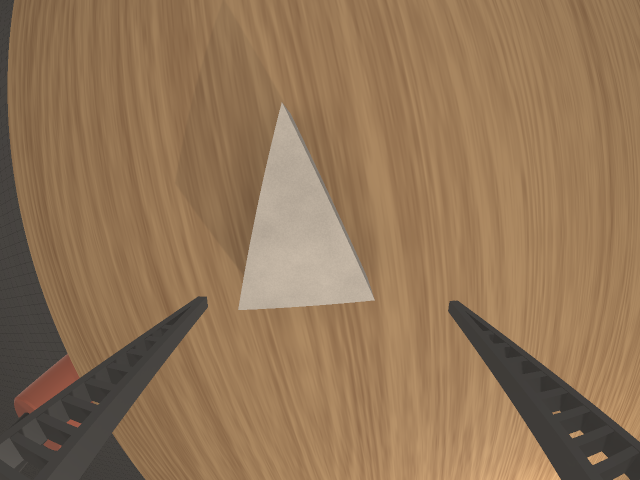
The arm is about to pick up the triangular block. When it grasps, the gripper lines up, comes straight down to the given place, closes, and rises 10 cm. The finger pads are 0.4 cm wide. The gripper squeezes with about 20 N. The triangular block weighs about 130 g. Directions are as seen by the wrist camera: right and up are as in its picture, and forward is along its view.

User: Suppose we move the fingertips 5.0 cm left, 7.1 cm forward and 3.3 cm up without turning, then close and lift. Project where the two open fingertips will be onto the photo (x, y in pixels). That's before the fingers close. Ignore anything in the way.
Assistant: (171, 226) and (319, 227)

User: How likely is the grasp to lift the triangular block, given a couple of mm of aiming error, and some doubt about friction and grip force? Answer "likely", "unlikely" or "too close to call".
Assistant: unlikely

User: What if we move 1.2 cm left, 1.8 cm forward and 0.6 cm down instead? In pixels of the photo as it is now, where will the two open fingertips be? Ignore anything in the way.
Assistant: (196, 307) and (406, 313)

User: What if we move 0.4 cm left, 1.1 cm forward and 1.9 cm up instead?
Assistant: (206, 251) and (431, 255)

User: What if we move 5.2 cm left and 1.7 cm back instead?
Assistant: (79, 300) and (313, 321)

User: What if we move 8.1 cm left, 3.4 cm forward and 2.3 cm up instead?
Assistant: (100, 242) and (255, 246)

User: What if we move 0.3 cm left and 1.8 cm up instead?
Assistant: (198, 255) and (442, 260)

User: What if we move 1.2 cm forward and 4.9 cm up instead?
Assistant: (216, 182) and (438, 185)

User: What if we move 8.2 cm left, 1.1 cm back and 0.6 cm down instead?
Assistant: (46, 306) and (228, 332)

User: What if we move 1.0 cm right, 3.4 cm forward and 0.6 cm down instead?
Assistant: (249, 301) and (439, 303)
